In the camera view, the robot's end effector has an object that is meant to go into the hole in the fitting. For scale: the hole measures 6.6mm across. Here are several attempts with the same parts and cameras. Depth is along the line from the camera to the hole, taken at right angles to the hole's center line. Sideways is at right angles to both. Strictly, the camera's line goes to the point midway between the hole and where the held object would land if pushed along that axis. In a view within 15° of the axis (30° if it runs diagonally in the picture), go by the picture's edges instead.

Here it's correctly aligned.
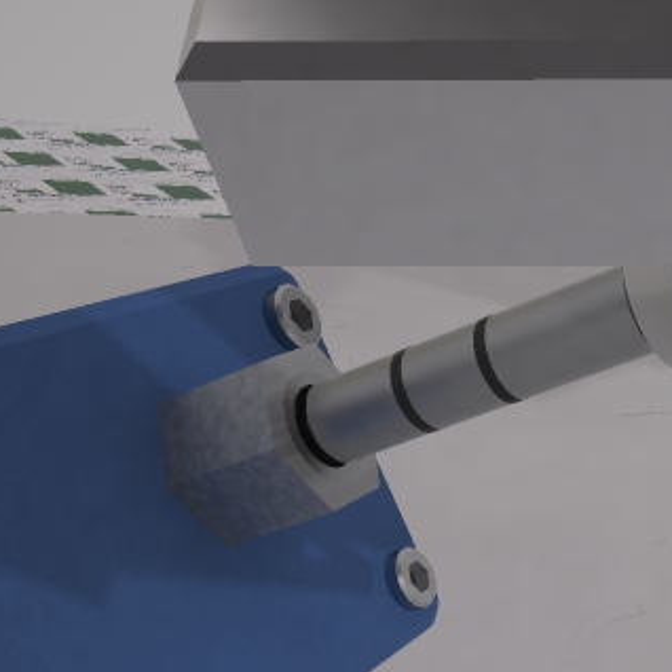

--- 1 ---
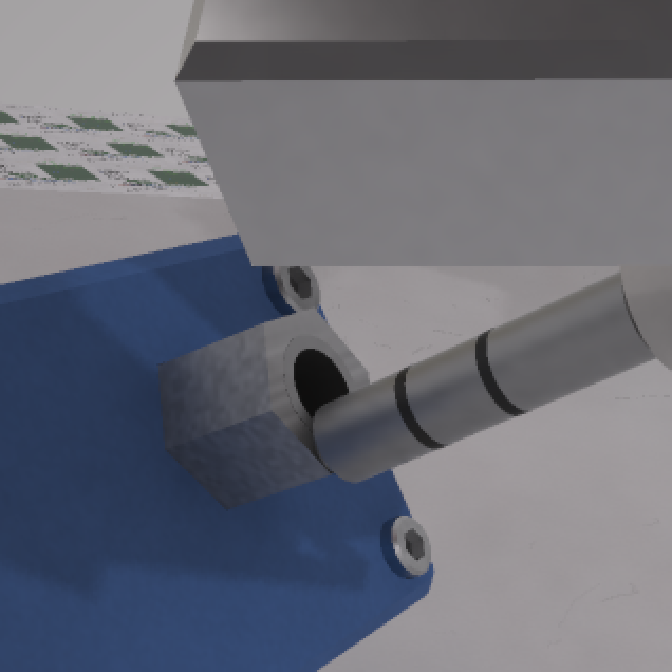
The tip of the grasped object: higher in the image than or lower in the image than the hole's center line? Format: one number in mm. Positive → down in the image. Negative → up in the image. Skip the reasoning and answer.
4.3
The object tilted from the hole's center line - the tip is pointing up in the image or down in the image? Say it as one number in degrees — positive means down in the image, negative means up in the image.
3
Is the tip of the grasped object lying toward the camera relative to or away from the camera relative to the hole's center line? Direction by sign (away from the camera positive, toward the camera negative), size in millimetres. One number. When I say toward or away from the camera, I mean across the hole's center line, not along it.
-2.0

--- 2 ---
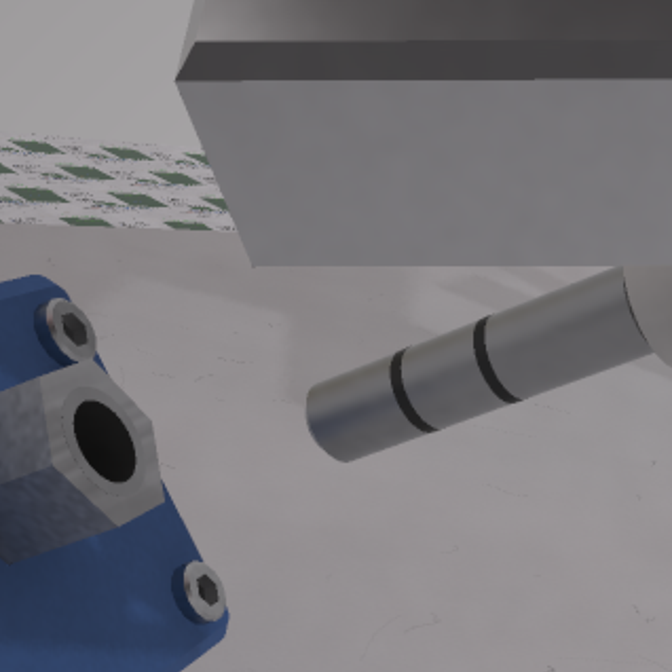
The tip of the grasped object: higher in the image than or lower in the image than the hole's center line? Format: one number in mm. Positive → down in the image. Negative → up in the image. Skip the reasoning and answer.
4.4
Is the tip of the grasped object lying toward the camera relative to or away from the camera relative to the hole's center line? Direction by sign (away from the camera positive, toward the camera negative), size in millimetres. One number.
3.8

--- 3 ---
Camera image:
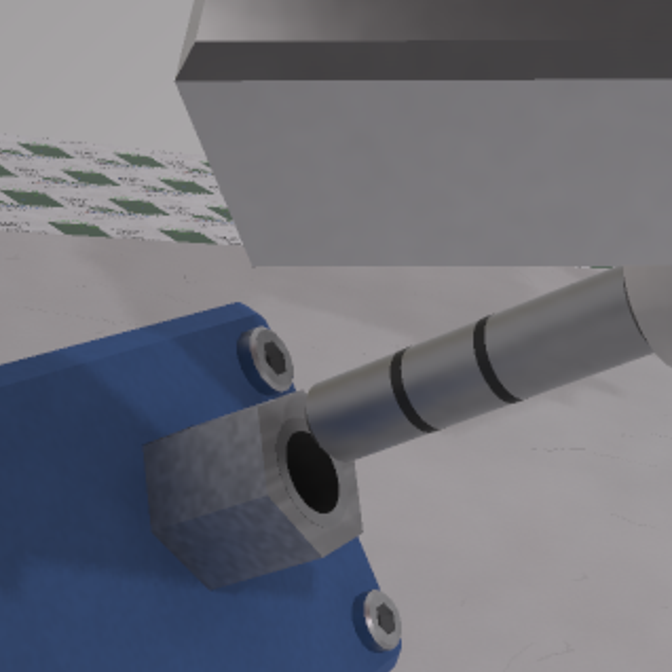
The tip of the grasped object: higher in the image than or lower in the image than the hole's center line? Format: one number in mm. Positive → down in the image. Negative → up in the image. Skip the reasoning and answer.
-3.0
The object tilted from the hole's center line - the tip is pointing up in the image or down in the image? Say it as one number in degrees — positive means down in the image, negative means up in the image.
2

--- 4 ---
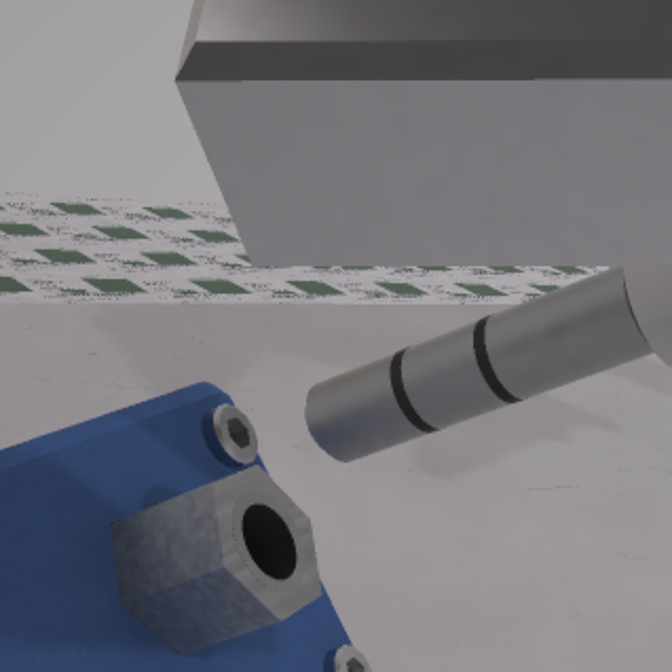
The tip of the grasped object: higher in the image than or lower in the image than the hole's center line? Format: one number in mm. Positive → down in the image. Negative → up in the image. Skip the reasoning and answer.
-6.9
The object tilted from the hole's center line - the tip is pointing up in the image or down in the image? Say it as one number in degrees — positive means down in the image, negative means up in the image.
-1
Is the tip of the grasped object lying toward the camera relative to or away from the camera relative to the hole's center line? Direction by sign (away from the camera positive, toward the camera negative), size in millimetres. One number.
-2.7

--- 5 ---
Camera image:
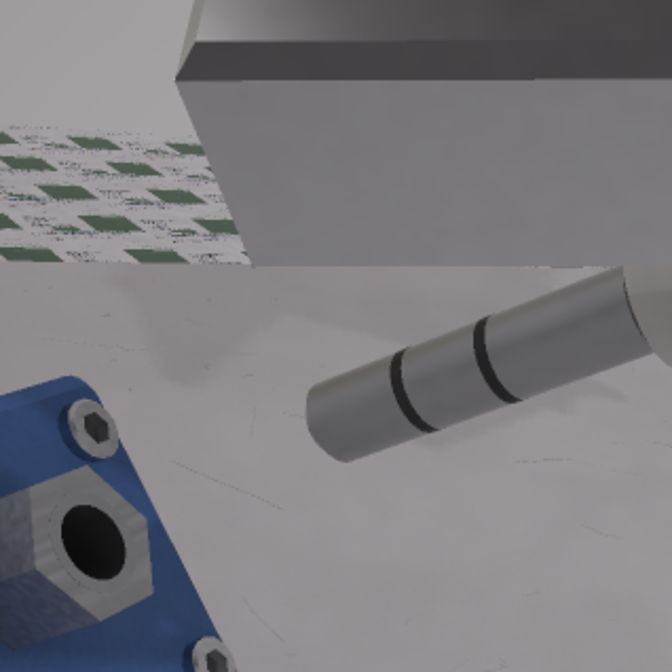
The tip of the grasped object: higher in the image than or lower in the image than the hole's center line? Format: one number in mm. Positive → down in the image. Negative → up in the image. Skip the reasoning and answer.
-2.3
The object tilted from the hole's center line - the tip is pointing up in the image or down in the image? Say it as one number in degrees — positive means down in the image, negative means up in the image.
0

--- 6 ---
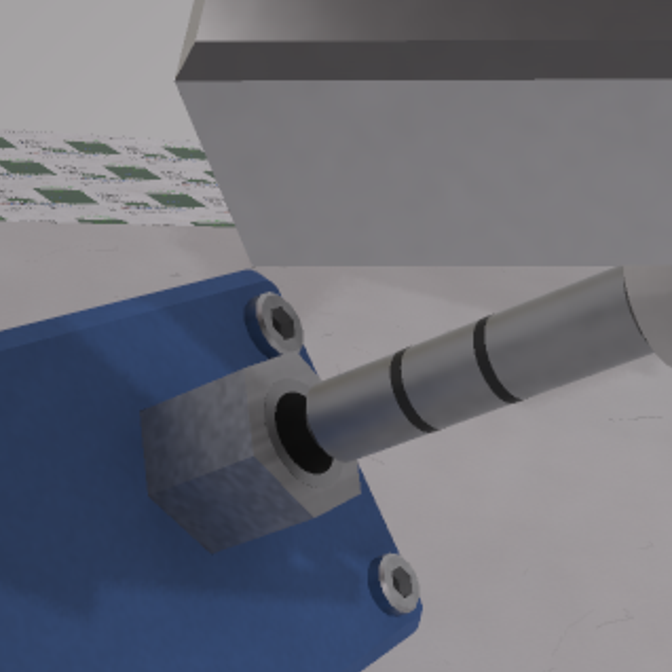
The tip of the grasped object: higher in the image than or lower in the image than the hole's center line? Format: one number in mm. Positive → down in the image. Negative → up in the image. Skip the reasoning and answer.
0.0
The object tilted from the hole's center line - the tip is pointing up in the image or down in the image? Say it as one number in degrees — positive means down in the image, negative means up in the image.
0
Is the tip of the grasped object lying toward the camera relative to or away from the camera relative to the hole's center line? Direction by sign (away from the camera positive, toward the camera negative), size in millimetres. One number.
0.0
